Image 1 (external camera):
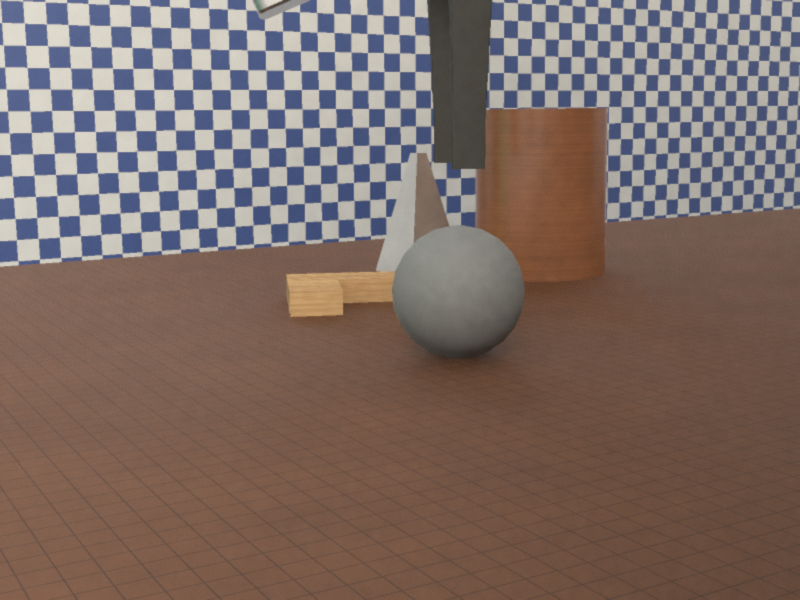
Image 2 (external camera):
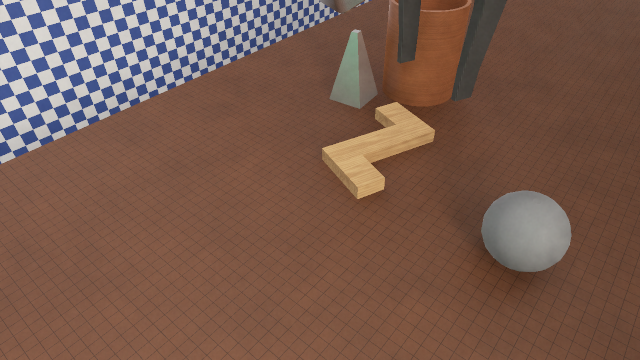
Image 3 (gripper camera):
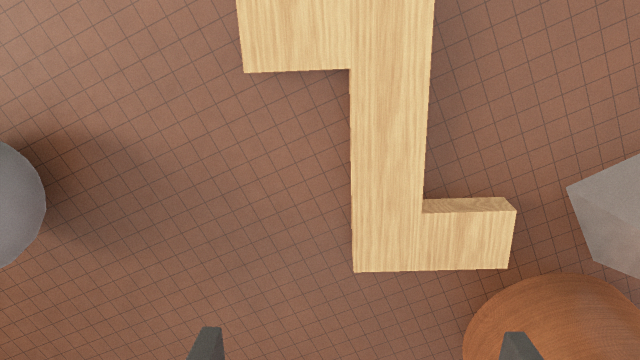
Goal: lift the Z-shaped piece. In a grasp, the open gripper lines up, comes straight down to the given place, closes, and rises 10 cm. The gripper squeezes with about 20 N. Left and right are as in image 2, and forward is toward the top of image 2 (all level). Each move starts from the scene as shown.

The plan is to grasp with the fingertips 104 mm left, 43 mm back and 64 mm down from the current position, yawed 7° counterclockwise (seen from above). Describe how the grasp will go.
The fingers miss it, and close on air.

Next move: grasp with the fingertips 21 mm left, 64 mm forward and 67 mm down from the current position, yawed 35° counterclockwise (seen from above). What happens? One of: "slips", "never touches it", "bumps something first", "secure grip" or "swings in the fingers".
bumps something first

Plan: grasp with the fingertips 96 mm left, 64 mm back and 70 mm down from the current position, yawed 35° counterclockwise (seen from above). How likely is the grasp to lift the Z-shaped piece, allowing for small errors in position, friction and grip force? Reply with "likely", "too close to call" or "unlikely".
unlikely

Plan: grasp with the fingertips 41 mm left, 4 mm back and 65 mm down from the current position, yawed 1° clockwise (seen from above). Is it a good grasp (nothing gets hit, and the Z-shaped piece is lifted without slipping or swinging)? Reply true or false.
true

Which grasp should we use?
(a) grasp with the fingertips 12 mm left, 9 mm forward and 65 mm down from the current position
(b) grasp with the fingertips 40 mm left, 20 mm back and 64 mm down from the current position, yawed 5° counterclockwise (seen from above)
(b)

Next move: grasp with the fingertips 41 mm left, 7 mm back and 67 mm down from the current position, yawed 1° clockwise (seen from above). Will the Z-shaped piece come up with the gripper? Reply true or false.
true
